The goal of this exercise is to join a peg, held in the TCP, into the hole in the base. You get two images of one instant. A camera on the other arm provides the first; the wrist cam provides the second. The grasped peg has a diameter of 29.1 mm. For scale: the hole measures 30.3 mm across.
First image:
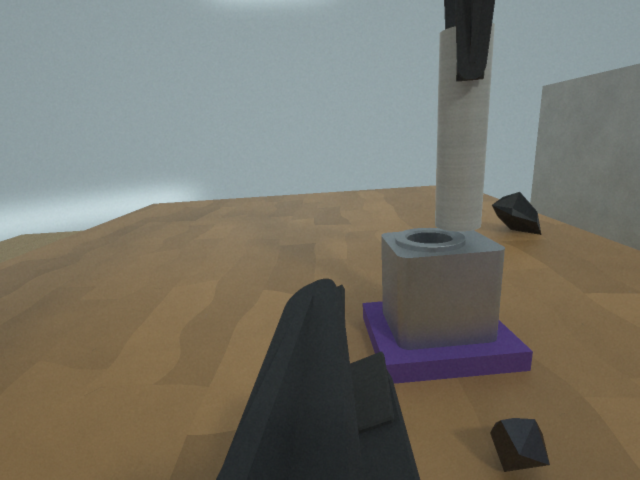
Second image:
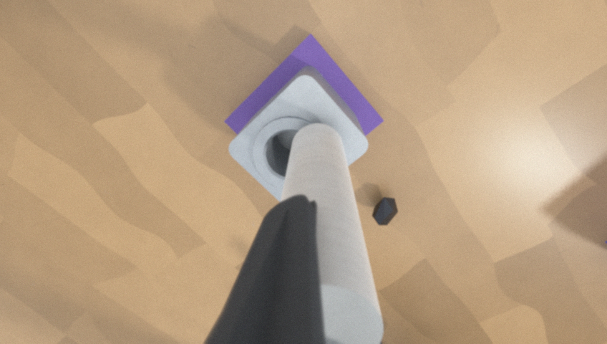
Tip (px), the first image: x=457, y=224
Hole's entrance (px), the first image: x=429, y=236
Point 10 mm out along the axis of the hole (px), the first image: x=429, y=222
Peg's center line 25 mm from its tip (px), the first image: x=459, y=188
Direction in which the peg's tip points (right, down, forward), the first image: [0.08, 0.94, 0.32]
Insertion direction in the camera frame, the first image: [0.07, 0.96, 0.29]
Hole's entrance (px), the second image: x=290, y=156
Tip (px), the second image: x=317, y=148
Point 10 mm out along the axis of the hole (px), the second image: x=288, y=162
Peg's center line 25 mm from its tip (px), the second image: x=317, y=166
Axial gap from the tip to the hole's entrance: 0.008 m
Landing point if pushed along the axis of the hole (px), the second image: x=317, y=143
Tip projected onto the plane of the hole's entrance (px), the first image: x=457, y=236
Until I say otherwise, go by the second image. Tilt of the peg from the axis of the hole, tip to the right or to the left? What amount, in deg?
Left, 1 deg
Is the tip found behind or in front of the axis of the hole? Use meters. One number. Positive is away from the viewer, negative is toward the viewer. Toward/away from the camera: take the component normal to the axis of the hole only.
-0.010
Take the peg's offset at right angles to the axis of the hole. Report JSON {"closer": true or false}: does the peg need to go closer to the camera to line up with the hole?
{"closer": false}
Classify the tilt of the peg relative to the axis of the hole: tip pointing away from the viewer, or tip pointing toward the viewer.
Toward
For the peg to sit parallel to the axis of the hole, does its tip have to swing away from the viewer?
Yes
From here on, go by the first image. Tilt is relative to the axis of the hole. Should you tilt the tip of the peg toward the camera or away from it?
toward
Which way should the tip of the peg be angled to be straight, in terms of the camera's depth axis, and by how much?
Toward the camera, 2°
